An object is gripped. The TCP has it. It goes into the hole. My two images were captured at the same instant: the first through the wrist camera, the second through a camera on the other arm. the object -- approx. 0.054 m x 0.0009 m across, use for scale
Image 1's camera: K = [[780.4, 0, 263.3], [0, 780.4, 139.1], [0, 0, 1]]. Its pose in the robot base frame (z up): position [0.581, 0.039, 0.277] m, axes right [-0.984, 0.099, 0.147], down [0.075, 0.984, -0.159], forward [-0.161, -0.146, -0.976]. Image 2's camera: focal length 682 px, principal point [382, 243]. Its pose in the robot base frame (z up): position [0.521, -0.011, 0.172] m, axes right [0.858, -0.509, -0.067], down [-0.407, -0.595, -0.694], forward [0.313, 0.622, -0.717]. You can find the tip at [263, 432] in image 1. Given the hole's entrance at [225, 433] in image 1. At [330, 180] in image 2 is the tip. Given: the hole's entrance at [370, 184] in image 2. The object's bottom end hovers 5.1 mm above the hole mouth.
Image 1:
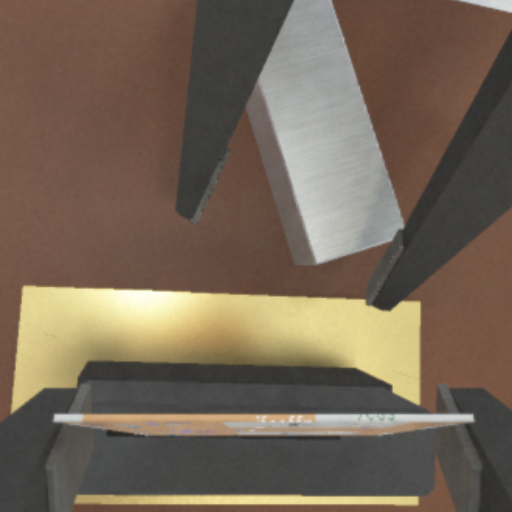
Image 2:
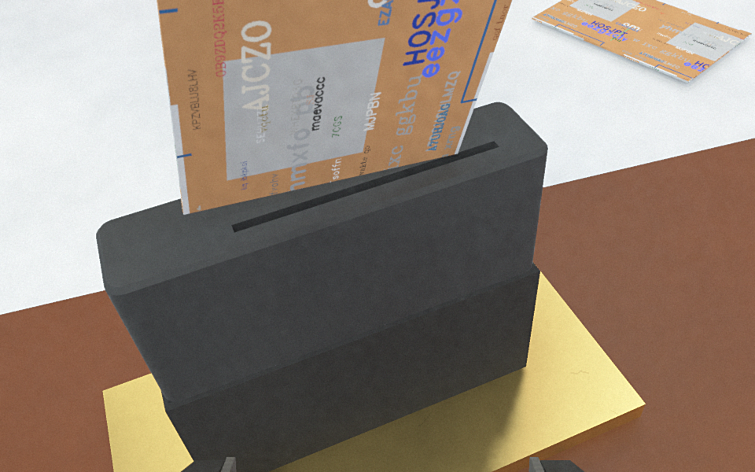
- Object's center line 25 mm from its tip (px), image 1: [263, 430]
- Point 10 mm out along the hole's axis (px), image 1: [230, 442]
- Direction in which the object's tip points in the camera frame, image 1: [0.00, 0.37, 0.93]
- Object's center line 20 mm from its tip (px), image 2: [342, 99]
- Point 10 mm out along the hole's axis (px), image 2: [366, 143]
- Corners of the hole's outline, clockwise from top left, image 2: [232, 224], [493, 141], [498, 147], [235, 232]
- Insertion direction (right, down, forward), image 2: [0.07, 0.69, 0.72]
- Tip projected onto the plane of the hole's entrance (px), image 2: [333, 201]
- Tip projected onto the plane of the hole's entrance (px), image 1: [260, 428]

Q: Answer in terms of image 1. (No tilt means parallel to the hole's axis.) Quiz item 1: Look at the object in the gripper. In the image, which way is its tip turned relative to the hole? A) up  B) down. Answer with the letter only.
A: B

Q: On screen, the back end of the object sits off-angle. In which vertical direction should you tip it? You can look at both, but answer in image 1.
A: Down

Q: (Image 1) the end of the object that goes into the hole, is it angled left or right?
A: right

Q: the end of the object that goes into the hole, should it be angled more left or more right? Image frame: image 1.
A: left

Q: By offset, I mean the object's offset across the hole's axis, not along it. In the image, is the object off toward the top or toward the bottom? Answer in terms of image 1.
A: Top

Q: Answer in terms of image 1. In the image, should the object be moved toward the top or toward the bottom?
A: Bottom

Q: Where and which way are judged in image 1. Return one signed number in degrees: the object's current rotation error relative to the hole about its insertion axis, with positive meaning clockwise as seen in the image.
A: -2

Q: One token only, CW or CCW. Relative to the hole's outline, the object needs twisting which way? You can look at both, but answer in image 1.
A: CW

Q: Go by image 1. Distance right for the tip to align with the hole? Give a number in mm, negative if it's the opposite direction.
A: -8

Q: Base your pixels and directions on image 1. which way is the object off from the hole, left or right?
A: right
